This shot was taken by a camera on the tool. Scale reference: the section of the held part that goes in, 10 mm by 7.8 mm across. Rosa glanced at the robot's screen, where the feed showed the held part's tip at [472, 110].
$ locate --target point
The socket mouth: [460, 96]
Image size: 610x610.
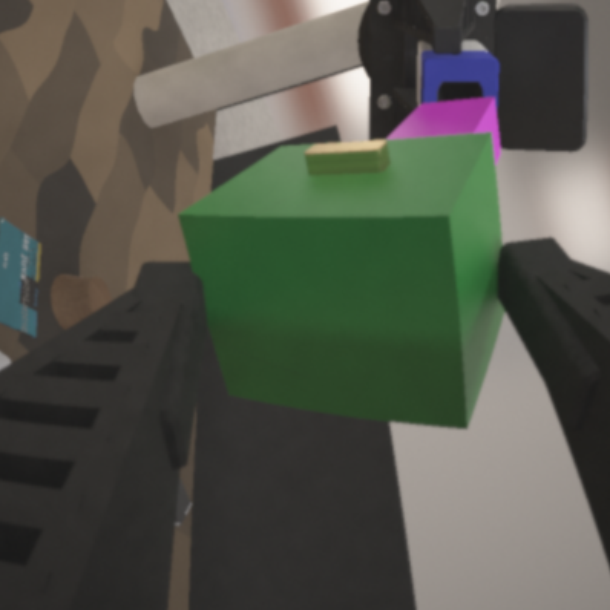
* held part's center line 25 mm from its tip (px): [447, 148]
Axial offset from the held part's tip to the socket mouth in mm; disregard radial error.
Unclear when looking along the axis: roughly 15 to 31 mm. A side view would settle it.
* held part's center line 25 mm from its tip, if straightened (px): [489, 145]
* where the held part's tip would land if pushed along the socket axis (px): [463, 91]
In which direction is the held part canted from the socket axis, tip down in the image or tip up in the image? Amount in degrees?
2.9° up
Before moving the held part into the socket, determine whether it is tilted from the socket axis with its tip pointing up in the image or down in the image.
up
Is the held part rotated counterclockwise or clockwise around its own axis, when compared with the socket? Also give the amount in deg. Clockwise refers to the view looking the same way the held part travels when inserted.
10.2° counterclockwise
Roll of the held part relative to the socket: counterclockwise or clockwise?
counterclockwise
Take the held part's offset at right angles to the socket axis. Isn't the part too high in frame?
Yes
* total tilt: 16.8°
